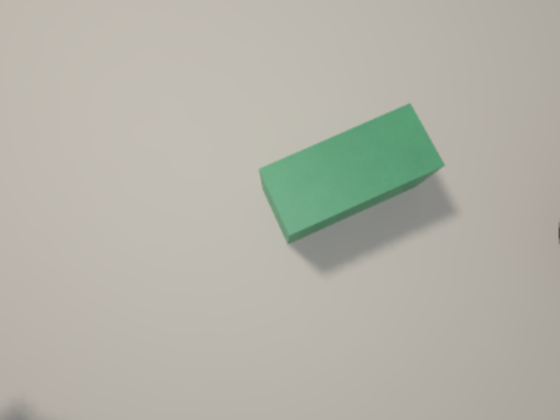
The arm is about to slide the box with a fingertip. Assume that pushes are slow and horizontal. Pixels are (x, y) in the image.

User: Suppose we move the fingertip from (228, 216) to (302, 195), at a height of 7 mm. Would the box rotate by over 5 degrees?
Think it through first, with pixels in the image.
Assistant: In the image, it goes mostly right.
The center of mass is at (344, 178). Projected to the push's height, it's at (341, 184).
The push's line passes through the center of mass.
Pushing right, through the center of mass, slides it with almost no turn.
Answer: No.
